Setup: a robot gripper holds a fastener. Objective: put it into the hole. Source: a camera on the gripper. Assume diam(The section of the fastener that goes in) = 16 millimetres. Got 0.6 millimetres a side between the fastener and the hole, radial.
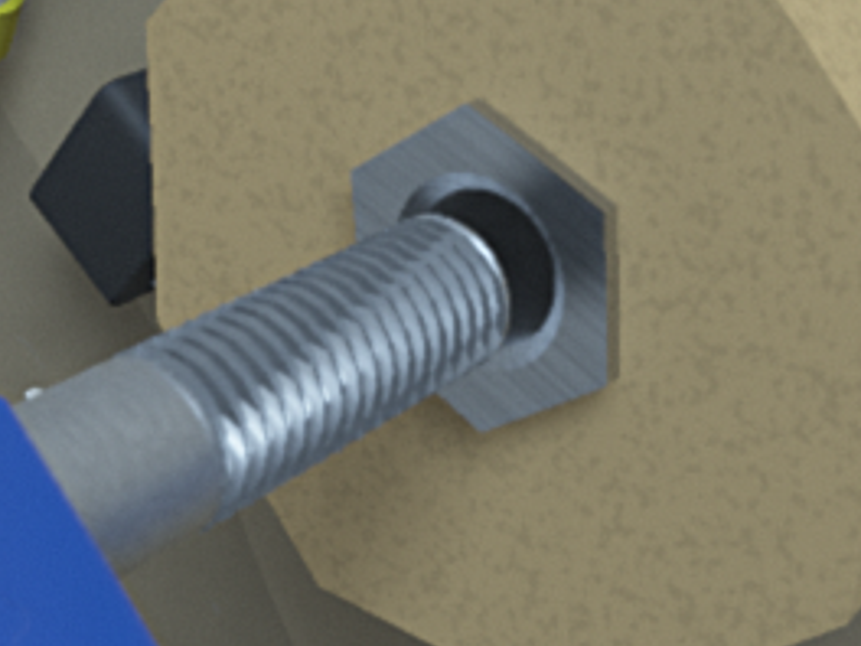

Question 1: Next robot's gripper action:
Shift the fastener 4.0 mm further from the camera. Then slide it straight in.
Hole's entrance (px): (476,273)
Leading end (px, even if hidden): (444,291)
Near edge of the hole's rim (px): (534,242)
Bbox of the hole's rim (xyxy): [409, 192, 546, 352]
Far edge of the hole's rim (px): (421,302)
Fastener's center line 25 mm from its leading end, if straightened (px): (287,374)
